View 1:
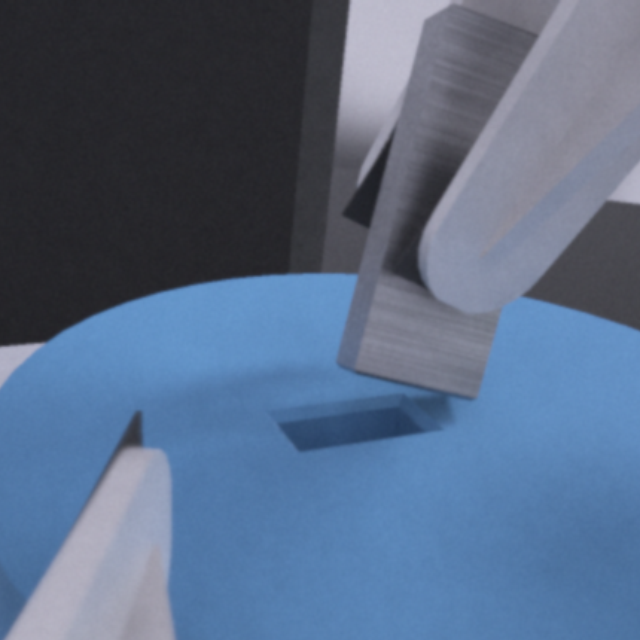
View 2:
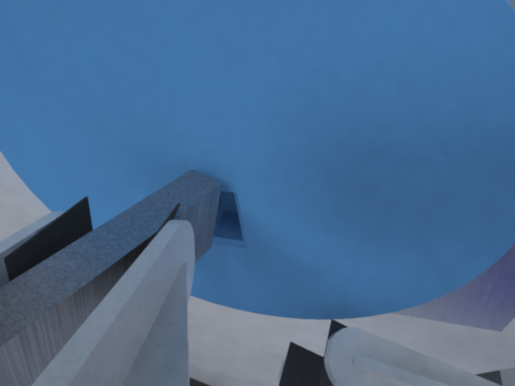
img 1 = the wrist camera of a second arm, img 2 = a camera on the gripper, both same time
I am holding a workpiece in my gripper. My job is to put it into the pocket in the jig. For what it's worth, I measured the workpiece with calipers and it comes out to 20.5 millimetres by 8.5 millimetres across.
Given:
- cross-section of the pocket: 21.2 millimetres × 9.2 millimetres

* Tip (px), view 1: (404, 384)
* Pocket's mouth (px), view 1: (353, 420)
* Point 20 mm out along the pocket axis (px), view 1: (370, 295)
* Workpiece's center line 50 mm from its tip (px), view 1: (492, 57)
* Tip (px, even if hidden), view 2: (203, 208)
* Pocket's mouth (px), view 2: (221, 220)
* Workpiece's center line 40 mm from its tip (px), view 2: (62, 319)
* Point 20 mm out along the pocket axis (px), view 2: (196, 285)
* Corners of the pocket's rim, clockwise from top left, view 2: (197, 192), (232, 196), (242, 245), (212, 240)
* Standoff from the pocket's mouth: 4.0 mm
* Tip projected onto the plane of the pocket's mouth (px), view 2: (208, 197)
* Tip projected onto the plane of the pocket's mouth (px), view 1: (400, 407)
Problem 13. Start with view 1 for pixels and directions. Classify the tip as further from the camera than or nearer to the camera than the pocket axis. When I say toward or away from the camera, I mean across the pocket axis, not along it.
Further
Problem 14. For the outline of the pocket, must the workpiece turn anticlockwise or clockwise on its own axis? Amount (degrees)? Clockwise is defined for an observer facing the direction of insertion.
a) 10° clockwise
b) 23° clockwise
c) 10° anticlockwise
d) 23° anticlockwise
c
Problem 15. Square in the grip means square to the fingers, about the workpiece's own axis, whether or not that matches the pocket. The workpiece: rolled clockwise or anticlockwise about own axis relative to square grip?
Clockwise
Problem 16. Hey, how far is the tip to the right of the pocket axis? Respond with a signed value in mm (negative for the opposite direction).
6.7
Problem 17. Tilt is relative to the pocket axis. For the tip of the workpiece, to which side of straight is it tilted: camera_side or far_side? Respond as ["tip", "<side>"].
["tip", "camera_side"]
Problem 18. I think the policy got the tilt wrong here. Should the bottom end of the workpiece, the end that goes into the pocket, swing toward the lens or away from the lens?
away
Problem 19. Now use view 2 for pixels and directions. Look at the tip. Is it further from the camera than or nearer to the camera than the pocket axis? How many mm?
Nearer, 7.7 mm
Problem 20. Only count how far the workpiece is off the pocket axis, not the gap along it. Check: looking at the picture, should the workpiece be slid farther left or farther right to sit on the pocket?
Farther right
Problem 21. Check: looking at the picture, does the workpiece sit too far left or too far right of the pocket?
Too far left
